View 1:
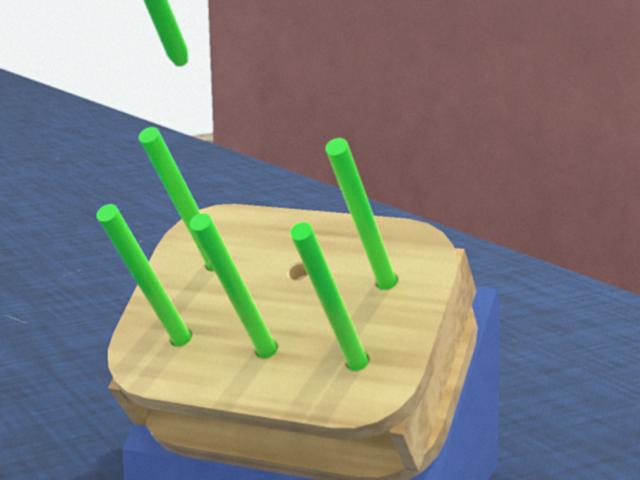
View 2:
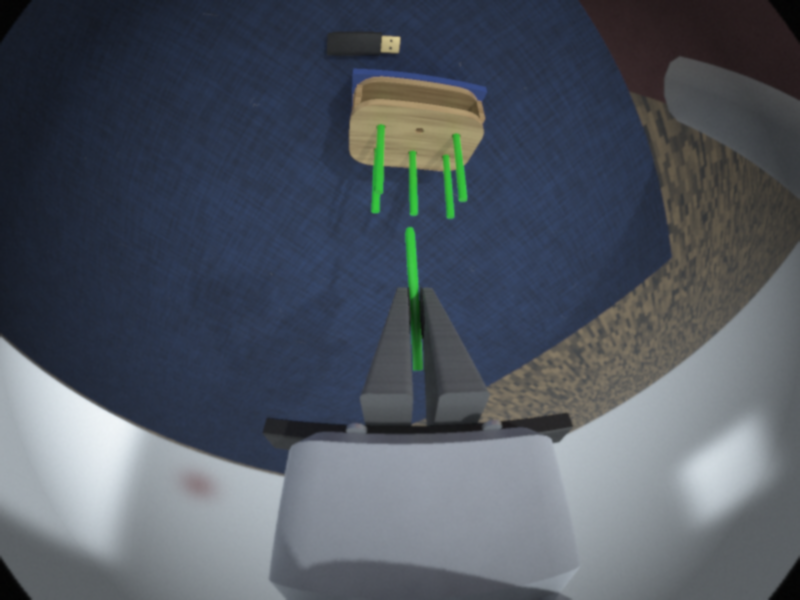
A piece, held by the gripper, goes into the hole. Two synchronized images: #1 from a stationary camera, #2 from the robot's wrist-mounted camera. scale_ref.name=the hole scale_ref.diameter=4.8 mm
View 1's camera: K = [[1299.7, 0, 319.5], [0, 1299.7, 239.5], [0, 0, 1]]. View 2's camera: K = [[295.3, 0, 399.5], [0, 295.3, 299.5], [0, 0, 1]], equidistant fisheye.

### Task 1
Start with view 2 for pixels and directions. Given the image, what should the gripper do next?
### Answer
Tilt the piece's rear end 3° left, pivoting on its tip. Shift the piece 6.2 mm right and 3.5 mm away from the camera. Then guide it straight in.
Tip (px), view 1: (181, 61)
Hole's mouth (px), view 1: (298, 271)
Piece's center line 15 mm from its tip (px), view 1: (157, 3)
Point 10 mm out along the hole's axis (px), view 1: (285, 243)
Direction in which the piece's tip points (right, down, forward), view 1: [0.22, 0.61, 0.76]
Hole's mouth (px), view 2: (419, 131)
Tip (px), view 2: (409, 228)
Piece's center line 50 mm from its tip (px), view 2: (416, 339)
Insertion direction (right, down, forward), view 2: [0.00, -0.99, 0.16]
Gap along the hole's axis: 62.4 mm
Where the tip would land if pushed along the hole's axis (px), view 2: (408, 127)
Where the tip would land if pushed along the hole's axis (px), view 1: (274, 261)
